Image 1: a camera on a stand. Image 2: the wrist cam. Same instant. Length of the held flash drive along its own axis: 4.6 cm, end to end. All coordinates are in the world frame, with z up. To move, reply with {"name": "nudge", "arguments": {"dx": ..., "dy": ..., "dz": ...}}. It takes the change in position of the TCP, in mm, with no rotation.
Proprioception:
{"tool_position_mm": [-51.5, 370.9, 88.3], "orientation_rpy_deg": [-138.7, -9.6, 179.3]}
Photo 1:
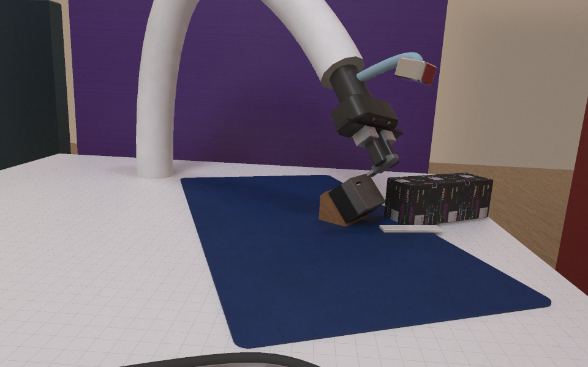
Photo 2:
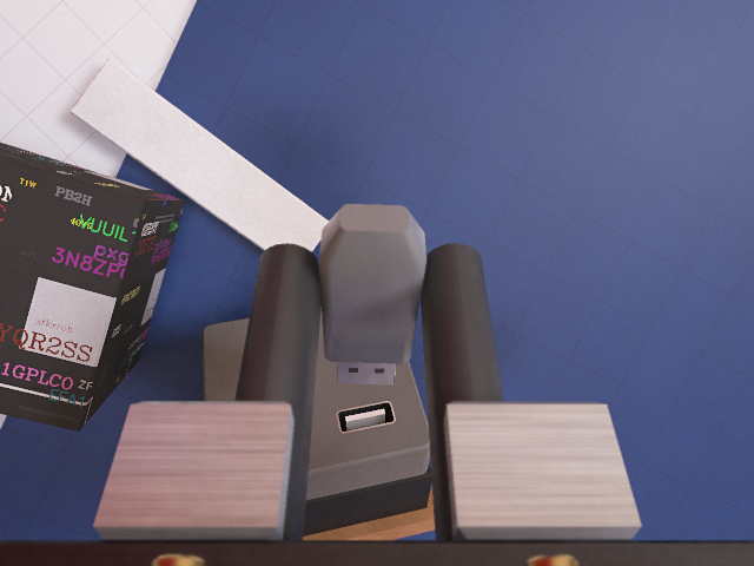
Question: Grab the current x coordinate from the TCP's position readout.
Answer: -51.5 mm
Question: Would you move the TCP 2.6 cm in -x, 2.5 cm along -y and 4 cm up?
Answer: {"name": "nudge", "arguments": {"dx": -26.0, "dy": -25.0, "dz": 40.0}}
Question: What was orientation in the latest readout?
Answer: [-138.7, -9.6, 179.3]
